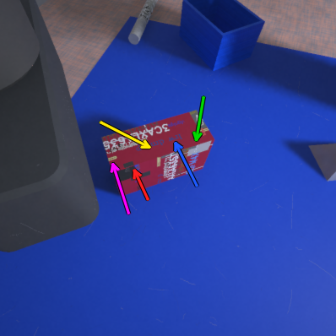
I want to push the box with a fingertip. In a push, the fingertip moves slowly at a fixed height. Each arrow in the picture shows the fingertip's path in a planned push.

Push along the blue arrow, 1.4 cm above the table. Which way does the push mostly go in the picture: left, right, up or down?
up

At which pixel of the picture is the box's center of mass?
[157, 154]

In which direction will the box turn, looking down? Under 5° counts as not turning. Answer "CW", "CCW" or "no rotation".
CCW
